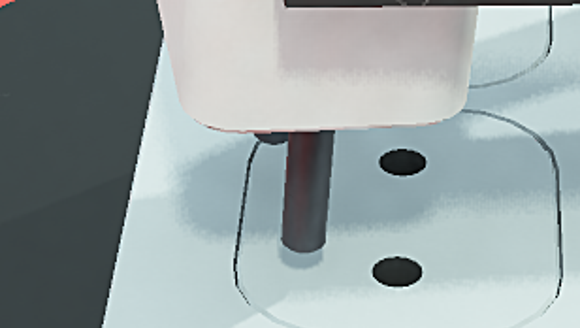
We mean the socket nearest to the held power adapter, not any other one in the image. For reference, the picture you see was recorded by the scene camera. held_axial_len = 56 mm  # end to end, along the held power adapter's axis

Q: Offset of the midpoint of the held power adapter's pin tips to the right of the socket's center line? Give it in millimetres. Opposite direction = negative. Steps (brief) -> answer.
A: Lower end at x=287, y=188, socket at x=400, y=215
Gap along the axis ≈ 3.6 mm
Pushed straight in, it lands at x=288, y=217
Its miss has a component of 112.0 px left
Scale that way ≈ 9.86 px/mm
Offset = 112.0 / 9.86 = 11.4 mm
Final answer: -11.4
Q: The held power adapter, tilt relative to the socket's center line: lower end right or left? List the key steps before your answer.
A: Lower end at x=287, y=188
10 mm back along its center line: x=293, y=102
If it were straight, that would be at x=286, y=103
The difference has a component of 7.2 px right
At about 10.27 px/mm, that's 7.2 / 10.27 = 0.7 mm
Its back end leans asin(0.7 / 10) = 4° that way, so its lower end points left
Final answer: left
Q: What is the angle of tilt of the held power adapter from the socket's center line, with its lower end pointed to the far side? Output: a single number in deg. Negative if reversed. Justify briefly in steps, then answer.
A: If it were straight, the held power adapter would be seen about 55° from end-on
It's seen about 56° from end-on
Its back end leans 56 - 55 = 1° to the far side, so its lower end points to the near side
Final answer: -1
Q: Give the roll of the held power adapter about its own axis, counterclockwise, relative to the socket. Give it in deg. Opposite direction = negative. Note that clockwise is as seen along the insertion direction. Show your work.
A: Across its lower end, its midline runs from x=267, y=188 to x=308, y=187
Matched to the socket, that would run from x=266, y=186 to x=308, y=189
So it's rolled about 13° counterclockwise
Final answer: 13
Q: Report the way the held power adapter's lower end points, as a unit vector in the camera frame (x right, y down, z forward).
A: [-0.05, 0.75, 0.66]
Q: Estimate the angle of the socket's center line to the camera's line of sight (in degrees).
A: 55
